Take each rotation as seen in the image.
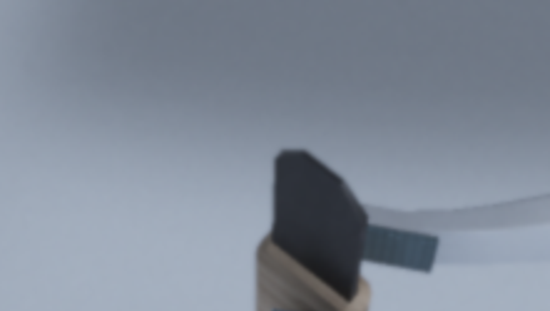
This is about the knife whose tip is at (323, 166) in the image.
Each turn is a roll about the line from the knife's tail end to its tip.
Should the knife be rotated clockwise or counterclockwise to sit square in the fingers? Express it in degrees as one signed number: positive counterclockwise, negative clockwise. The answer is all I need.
28
